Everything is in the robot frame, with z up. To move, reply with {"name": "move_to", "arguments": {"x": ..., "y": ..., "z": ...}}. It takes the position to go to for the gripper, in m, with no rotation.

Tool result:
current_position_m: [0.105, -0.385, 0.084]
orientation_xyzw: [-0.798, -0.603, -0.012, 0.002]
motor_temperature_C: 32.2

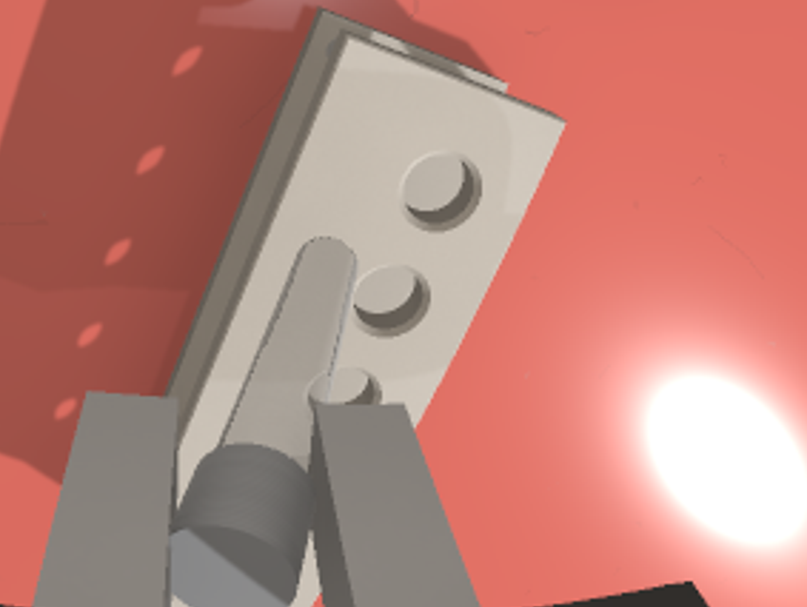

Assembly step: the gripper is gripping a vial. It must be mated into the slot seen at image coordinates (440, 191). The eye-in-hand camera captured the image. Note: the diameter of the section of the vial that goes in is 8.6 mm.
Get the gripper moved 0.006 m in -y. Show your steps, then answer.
Now at [0.105, -0.385, 0.084]
Move by [0.000, -0.006, 0.000]
x: 0.105 + 0.000 = 0.105
y: -0.385 - 0.006 = -0.391
z: 0.084 + 0.000 = 0.084
Answer: {"name": "move_to", "arguments": {"x": 0.105, "y": -0.391, "z": 0.084}}
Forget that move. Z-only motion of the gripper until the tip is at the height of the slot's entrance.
{"name": "move_to", "arguments": {"x": 0.105, "y": -0.385, "z": 0.075}}
